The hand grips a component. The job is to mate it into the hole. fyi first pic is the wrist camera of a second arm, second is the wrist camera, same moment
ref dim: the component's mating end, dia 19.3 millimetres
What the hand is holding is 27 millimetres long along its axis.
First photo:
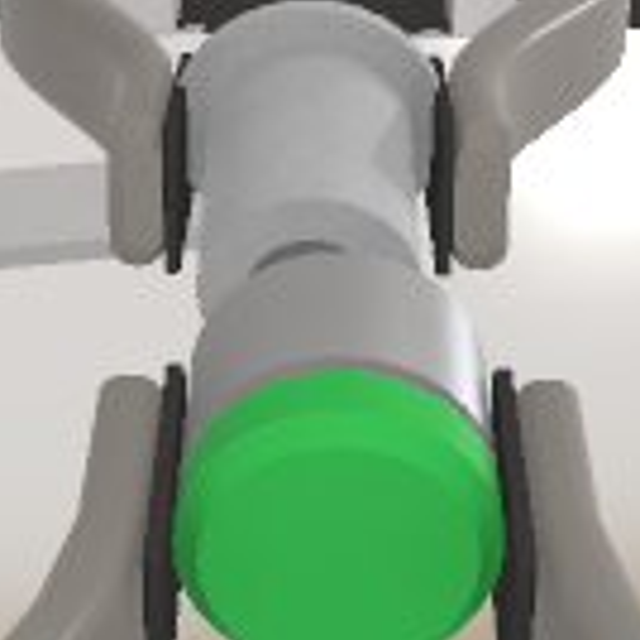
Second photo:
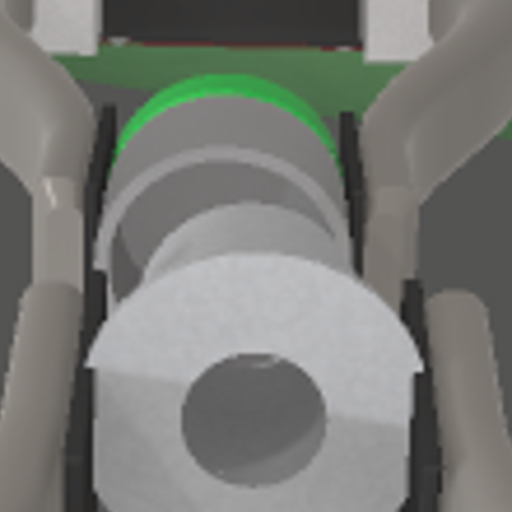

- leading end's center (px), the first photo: (309, 291)
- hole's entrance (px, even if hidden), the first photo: (337, 380)
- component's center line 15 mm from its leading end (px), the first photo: (309, 192)
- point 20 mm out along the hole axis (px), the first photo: (337, 257)
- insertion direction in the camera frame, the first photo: [-0.02, 0.33, -0.94]
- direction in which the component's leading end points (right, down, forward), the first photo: [-0.01, 0.43, -0.90]
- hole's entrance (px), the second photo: (223, 267)
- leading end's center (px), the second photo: (249, 310)
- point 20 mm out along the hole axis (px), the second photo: (219, 359)
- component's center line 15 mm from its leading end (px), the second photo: (251, 366)
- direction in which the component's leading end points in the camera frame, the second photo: [0.02, -0.05, 1.00]
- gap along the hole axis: 12.1 mm
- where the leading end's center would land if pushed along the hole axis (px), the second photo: (249, 257)
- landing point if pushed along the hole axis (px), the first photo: (308, 368)
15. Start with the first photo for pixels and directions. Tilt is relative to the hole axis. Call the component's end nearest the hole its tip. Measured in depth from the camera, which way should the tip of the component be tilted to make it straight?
Toward the camera
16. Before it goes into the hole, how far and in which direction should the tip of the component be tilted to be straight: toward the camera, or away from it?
6° toward the camera
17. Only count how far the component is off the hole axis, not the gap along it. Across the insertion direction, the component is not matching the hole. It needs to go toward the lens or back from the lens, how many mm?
Back from the lens, 1.1 mm.
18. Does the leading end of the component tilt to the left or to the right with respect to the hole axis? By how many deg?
1 deg right
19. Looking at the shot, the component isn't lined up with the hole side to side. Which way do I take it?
Right
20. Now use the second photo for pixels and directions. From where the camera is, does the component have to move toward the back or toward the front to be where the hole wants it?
back
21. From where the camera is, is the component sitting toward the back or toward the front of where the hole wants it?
front
